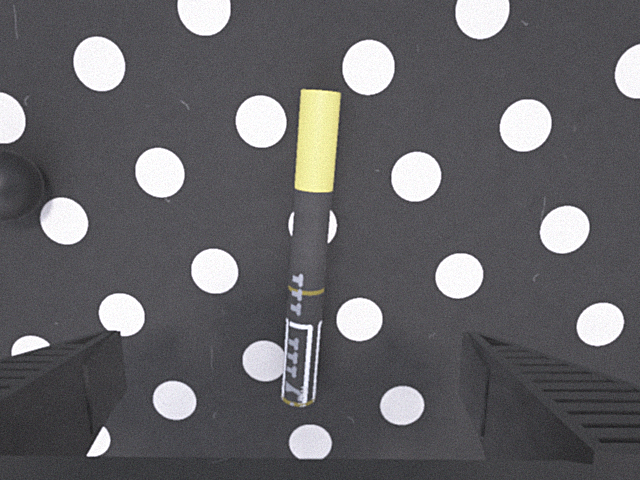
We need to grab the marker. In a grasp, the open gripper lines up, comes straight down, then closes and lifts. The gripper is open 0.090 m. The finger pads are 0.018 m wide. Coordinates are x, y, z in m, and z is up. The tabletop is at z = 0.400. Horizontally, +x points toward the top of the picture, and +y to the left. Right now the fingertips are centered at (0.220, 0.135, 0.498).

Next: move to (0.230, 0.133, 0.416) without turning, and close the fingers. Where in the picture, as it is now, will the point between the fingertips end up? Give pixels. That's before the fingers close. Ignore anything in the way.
(309, 247)

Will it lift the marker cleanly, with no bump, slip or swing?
No.

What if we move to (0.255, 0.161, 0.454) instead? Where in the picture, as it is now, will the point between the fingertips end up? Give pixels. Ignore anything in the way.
(222, 205)

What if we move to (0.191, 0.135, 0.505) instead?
(290, 474)
